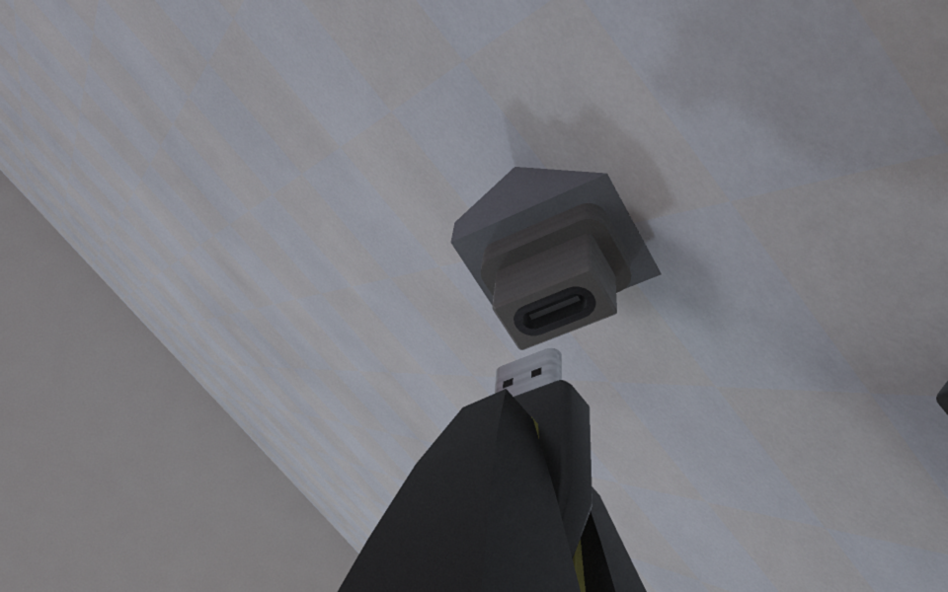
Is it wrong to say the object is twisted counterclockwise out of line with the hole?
No

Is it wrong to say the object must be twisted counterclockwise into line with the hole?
Yes

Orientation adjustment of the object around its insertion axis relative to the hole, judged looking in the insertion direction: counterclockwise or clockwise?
clockwise

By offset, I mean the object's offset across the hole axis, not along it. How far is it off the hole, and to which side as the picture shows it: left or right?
3 mm to the left

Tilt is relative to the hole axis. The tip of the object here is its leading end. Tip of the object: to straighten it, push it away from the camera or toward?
Away
